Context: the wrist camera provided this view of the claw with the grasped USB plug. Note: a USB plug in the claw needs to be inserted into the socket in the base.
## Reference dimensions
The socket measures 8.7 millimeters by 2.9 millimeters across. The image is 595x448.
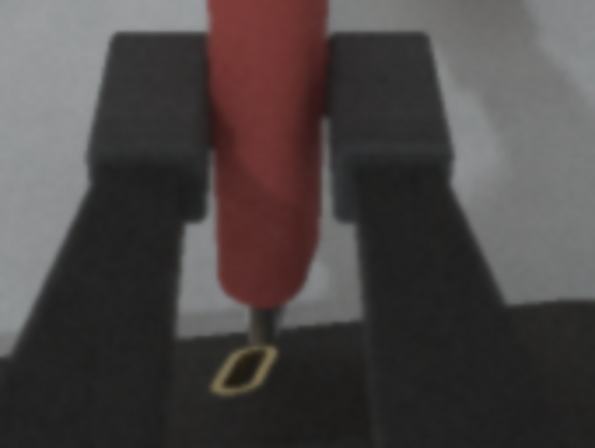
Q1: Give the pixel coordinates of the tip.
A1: (270, 316)

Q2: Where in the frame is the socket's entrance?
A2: (245, 369)

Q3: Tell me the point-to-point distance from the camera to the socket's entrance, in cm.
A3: 10.5 cm

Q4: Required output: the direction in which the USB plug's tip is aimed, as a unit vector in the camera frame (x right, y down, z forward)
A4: [0.00, 0.80, 0.59]

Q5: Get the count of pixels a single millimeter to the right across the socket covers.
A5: 11.2

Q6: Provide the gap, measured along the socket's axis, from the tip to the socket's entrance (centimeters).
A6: 0.4

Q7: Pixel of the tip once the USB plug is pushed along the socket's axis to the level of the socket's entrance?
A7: (279, 361)

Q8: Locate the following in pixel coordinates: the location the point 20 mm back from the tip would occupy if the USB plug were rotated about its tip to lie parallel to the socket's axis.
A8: (228, 98)

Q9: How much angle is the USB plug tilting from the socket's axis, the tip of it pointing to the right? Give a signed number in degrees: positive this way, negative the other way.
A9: -7.3

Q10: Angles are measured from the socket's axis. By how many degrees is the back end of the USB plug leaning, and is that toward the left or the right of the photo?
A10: 7.3°, toward the right.

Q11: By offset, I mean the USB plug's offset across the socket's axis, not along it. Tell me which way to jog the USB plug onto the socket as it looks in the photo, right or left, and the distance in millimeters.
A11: Left, 3 millimeters

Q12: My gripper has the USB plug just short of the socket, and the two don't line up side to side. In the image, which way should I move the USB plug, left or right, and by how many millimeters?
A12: Left, 3 mm

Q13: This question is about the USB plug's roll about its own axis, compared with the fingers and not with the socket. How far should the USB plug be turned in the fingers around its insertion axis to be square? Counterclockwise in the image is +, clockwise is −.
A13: 14.1°

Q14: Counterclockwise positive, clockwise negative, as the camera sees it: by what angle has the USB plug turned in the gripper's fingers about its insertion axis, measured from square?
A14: -14.1°

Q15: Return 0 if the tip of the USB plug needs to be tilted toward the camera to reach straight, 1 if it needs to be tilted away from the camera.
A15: 0

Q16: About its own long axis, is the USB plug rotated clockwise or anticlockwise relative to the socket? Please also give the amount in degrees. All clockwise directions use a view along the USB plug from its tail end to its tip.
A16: 4.2° clockwise
